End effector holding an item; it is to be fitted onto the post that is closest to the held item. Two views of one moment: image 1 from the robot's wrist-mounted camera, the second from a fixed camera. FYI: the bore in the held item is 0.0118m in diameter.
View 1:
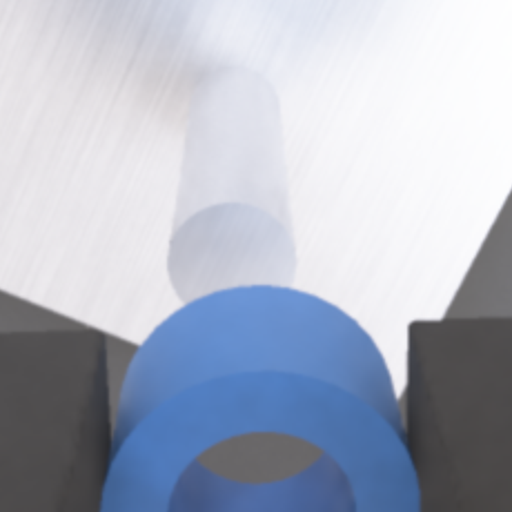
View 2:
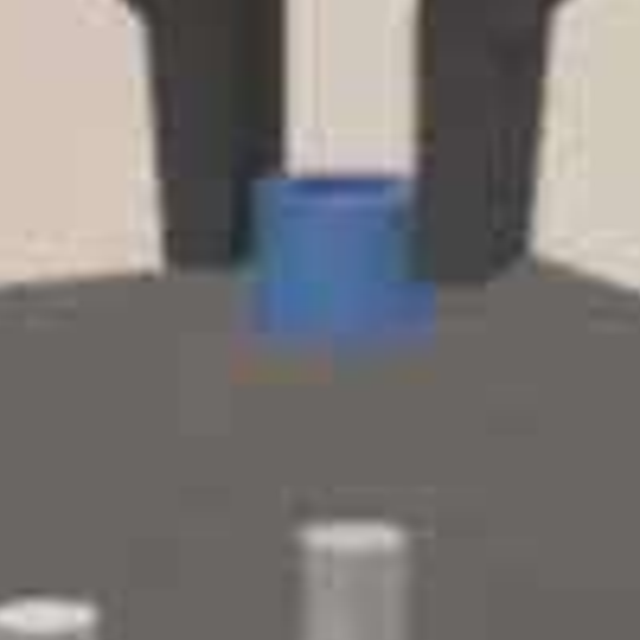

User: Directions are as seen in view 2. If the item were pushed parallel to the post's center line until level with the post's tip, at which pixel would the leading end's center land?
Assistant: (346, 528)

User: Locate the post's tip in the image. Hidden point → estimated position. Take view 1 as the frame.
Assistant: (232, 263)

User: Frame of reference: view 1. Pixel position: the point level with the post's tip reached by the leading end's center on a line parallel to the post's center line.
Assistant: (255, 297)

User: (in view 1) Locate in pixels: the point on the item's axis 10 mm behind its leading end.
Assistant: (261, 480)

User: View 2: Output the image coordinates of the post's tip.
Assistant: (354, 536)

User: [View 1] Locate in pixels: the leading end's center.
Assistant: (258, 411)

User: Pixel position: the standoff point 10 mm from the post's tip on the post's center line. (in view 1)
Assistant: (231, 307)

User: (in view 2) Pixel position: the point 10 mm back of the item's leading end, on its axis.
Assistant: (347, 229)

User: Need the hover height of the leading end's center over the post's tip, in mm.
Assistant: 22.1

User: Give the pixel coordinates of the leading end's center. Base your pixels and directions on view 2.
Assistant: (347, 323)

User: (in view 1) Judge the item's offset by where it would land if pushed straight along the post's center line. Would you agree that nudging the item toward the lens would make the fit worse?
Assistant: No

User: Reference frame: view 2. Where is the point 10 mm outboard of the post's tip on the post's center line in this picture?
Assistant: (355, 444)
